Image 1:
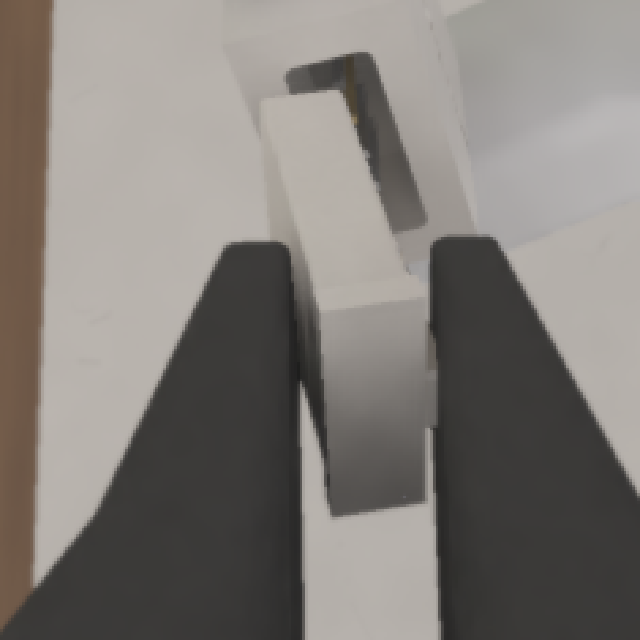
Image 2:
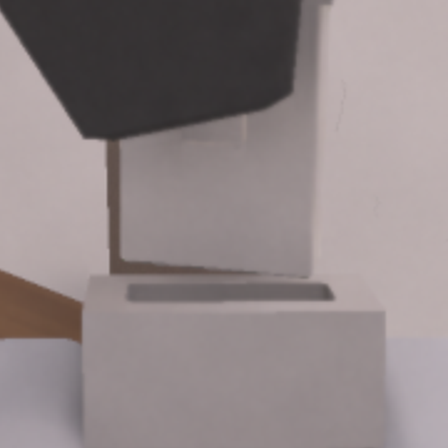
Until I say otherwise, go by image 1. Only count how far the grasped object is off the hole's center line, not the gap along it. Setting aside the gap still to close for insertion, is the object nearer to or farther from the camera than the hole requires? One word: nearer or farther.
farther
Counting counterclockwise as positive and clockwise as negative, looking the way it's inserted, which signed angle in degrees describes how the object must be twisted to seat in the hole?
14°
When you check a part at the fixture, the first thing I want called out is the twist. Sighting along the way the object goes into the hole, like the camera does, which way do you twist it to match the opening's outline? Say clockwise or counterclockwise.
counterclockwise
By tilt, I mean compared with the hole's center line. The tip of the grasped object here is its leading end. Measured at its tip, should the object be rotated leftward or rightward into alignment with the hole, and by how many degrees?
Rightward, 10°
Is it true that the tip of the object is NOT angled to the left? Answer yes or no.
no
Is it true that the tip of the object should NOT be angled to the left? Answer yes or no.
yes
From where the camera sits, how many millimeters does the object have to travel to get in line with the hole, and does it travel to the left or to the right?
3.7 mm, to the right
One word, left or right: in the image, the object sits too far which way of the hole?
left
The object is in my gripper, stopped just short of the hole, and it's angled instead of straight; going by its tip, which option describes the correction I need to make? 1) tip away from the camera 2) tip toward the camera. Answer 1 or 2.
2
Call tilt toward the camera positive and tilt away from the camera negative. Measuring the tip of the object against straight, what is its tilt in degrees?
-3°
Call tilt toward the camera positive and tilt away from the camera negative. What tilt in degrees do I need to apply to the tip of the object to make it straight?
+3°
